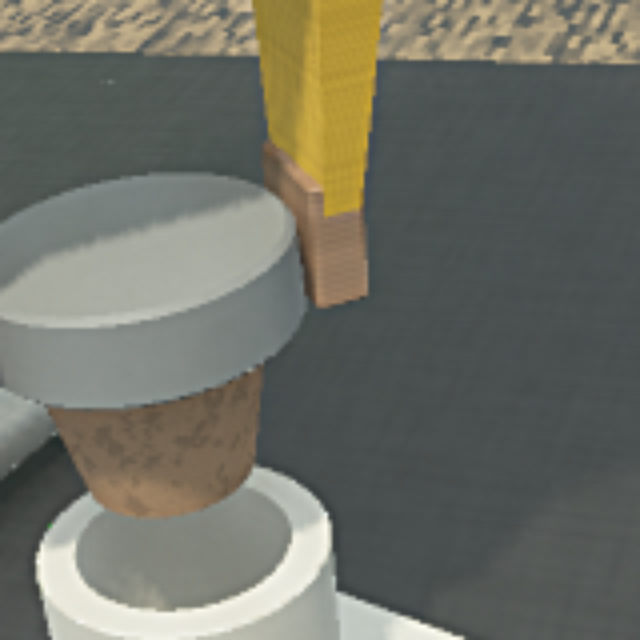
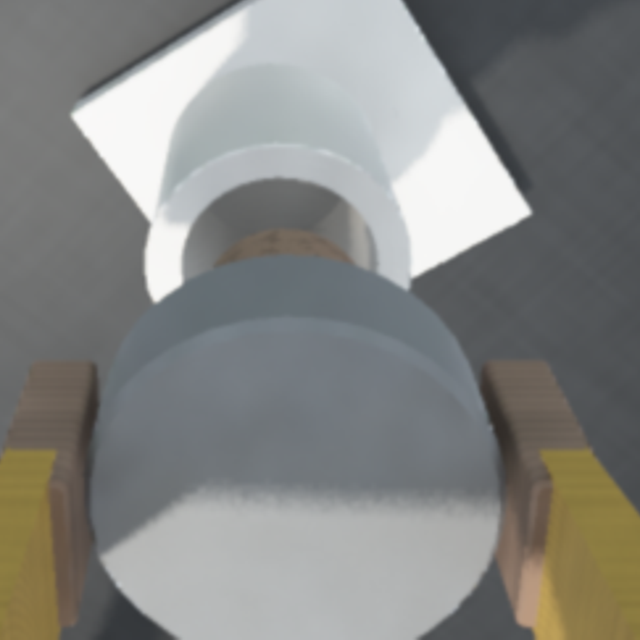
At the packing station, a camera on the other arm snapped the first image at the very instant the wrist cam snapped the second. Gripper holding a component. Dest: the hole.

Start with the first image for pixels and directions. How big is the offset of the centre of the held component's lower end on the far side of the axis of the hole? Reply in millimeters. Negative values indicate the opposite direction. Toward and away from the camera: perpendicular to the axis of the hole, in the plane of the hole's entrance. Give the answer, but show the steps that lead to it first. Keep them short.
The first image: leading end at (171, 469), hole at (182, 542)
The second image: leading end at (285, 302), hole at (279, 267)
Let g be the gap along the axis, d the offset away from the first image's camera, and s the offset to the right in the first image
s ≈ -0.1 mm
In the first image it looks 11.1 mm out along the axis: 0.81 g + 0.59 d = 11.1
In the second image it looks 5.3 mm out along the axis: 0.55 g - 0.79 d + 0.26 s = 5.3
Solving: g = 12.4 mm, d = 1.9 mm
Answer: +1.9

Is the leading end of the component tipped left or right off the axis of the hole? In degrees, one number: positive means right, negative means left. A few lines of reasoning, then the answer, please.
Leading end at (171, 469)
30 mm back along its center line: (136, 292)
If it were straight, that would be at (143, 293)
The difference has a component of 7.2 px left
At about 7.11 px/mm, that's 7.2 / 7.11 = 1.0 mm
Its tail end leans asin(1.0 / 30) = 2° that way, so its leading end points right
Answer: +2
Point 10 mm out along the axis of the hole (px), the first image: (174, 488)
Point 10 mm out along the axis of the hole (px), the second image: (282, 303)
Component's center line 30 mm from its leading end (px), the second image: (290, 452)
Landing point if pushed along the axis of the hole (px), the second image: (281, 257)
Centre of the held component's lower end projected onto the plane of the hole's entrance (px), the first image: (181, 535)
